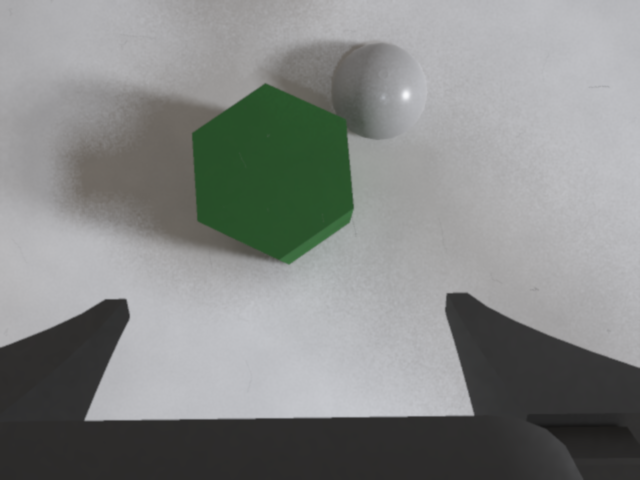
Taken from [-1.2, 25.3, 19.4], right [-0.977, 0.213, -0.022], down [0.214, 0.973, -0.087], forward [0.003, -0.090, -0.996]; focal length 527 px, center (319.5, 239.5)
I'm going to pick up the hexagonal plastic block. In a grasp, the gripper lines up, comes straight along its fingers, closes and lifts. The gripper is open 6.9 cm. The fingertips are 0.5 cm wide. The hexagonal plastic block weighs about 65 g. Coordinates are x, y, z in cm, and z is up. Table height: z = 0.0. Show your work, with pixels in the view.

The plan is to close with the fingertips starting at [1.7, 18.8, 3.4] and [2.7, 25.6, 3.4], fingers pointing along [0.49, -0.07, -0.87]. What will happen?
Open fingertips: [197, 103] and [207, 324]
Their height above the table: 3.4 cm
Way in: clear.
The fingers overlap it by 0.5 cm from their tips.
They meet a corner or a slope.
That's too steep for friction to hold.
Answer: It slips out of the fingers as they lift.
